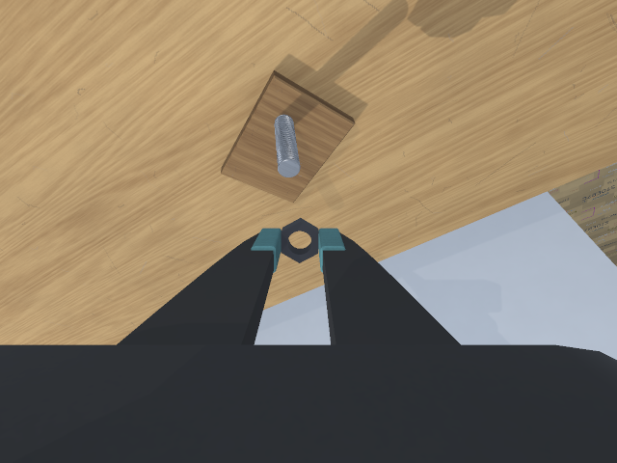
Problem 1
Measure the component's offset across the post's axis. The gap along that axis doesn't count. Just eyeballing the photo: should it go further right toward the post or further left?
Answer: It should go further left.

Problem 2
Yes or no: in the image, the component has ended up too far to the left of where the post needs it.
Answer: No

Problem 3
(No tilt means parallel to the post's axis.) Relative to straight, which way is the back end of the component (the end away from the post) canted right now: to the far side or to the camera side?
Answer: Camera side

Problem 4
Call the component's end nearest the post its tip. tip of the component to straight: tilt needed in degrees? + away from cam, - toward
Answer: -33°

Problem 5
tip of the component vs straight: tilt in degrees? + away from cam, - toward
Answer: +33°

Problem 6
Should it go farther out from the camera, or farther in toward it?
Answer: Farther in toward the camera, 25.2 mm.

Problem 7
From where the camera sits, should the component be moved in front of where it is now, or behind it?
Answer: in front

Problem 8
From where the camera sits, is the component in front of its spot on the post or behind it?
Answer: behind
